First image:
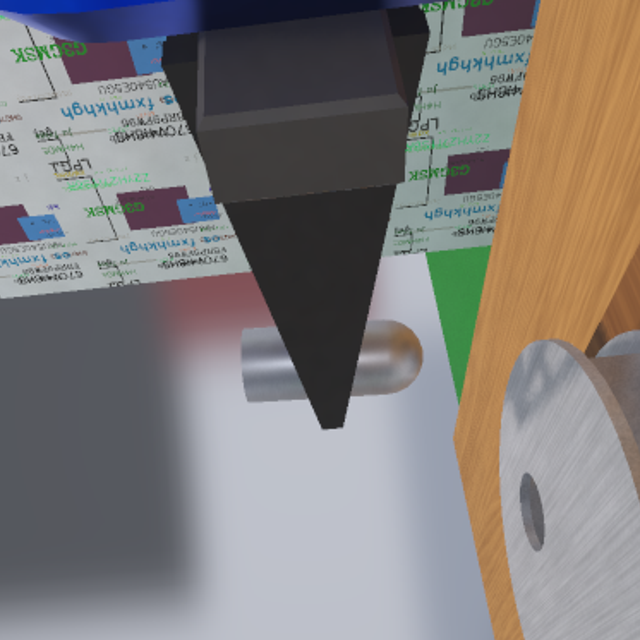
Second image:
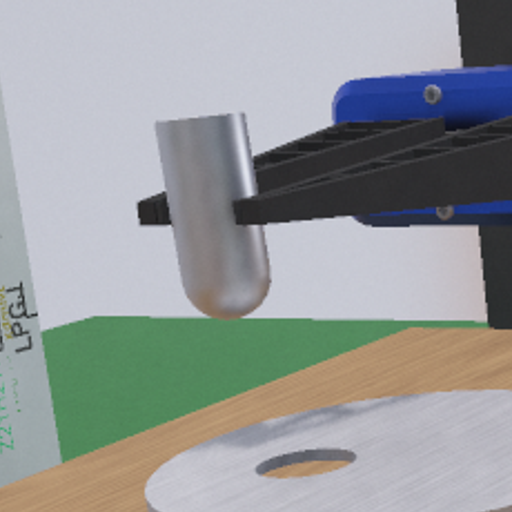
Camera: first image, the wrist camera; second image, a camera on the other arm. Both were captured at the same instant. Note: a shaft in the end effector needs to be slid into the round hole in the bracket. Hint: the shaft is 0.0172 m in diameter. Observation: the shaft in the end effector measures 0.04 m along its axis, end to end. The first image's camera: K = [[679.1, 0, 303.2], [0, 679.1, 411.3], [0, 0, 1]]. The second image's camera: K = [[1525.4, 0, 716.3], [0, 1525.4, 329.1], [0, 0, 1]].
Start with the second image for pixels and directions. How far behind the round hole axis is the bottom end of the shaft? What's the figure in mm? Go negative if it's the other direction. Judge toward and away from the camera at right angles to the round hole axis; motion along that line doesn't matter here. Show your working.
The second image: tip at (233, 318), round hole at (306, 462)
The first image: tip at (422, 354), round hole at (531, 511)
Let g be the gap along the axis, d the offset away from the second image's camera, and s the offset to the right in the second image
s ≈ -9.8 mm
In the second image it looks 30.8 mm out along the axis: 0.97 g + 0.26 d = 30.8
In the first image it looks -37.5 mm across the axis (down is positive): -0.88 d + 0.48 s = -37.5
Solving: g = 21.8 mm, d = 37.3 mm
=> 37.3
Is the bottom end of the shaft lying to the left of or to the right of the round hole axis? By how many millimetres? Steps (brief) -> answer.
Tip at (233, 318), round hole at (306, 462)
Gap along the axis ≈ 21.8 mm
Pushed straight in, it lands at (247, 422)
Its miss has a component of 52.5 px to the left
Scale that way ≈ 5.38 px/mm
Offset = 52.5 / 5.38 = 9.8 mm
=> Left, 9.8 mm
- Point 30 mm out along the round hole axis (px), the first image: (402, 524)
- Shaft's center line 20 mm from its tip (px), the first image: (334, 360)
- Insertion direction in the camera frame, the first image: [0.99, -0.10, -0.04]
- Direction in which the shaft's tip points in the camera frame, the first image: [1.00, -0.06, -0.06]
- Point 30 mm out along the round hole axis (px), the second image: (285, 302)
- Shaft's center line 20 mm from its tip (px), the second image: (217, 220)
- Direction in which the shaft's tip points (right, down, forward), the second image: [0.11, 0.98, 0.18]
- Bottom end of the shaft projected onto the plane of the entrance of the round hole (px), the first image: (518, 344)
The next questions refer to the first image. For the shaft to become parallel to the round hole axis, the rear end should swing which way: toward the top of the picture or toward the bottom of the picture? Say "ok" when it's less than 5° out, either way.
ok
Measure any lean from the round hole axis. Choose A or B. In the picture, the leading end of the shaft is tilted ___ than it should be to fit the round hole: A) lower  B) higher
A
